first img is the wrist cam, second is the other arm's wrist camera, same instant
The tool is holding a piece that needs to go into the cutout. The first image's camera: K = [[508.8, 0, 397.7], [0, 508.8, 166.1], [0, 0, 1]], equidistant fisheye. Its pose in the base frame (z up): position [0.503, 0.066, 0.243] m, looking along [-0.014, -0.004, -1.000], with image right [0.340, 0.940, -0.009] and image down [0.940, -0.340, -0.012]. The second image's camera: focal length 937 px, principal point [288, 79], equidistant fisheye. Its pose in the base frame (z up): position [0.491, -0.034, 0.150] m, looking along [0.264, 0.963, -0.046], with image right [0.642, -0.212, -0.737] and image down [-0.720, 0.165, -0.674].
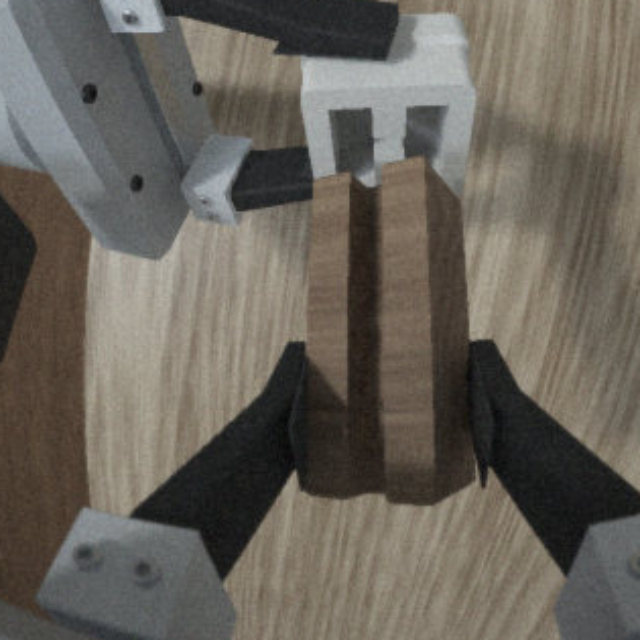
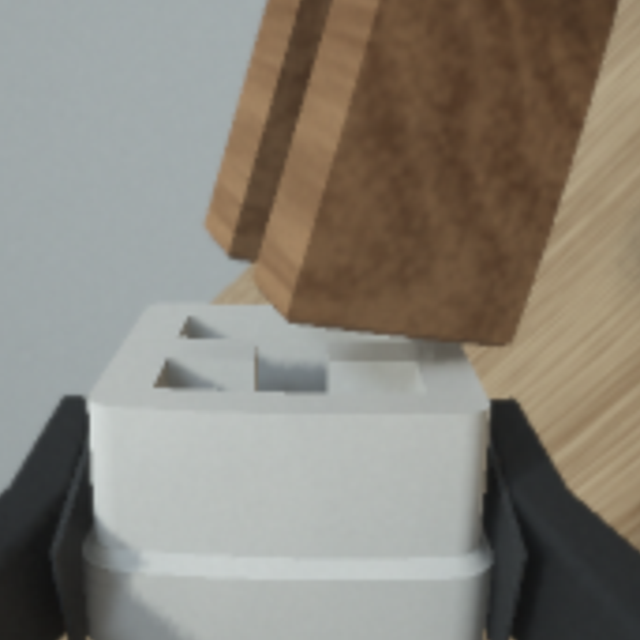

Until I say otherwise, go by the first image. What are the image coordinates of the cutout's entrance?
[389, 150]
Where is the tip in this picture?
[391, 188]
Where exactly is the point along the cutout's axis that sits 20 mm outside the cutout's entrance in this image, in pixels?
[394, 219]
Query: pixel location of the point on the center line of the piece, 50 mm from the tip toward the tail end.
[394, 411]
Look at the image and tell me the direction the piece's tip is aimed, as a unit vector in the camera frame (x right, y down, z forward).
[-0.02, -0.89, 0.46]
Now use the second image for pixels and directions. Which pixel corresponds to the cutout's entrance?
[292, 350]
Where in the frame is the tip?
[348, 291]
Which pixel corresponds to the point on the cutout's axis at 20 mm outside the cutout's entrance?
[294, 167]
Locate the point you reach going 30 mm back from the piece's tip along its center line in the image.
[430, 18]
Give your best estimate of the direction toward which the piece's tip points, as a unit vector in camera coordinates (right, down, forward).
[-0.28, 0.96, 0.07]
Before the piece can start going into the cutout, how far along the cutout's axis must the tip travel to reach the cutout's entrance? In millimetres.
6.8 mm
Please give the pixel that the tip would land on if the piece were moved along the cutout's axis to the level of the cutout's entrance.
[346, 351]
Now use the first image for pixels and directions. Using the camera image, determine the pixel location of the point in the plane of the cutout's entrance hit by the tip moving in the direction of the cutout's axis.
[389, 167]
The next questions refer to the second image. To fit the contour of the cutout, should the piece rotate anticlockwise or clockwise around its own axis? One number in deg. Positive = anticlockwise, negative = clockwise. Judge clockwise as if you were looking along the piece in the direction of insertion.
-24
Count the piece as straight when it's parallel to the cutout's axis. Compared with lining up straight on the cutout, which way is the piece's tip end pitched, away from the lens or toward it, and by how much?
Away from the lens, 2°
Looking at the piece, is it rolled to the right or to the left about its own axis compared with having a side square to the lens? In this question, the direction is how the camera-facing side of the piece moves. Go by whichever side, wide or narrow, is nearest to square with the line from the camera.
Right
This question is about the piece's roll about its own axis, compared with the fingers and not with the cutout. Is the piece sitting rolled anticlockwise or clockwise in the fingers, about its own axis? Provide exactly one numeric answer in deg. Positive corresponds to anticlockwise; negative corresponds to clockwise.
24
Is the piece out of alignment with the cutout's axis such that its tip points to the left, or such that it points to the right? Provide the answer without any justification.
Left
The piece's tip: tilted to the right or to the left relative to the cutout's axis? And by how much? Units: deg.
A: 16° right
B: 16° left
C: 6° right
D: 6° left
B
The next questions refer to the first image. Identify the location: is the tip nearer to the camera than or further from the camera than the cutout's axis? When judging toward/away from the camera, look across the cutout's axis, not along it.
Further
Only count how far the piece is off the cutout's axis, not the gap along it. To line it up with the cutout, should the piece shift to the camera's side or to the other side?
the camera's side
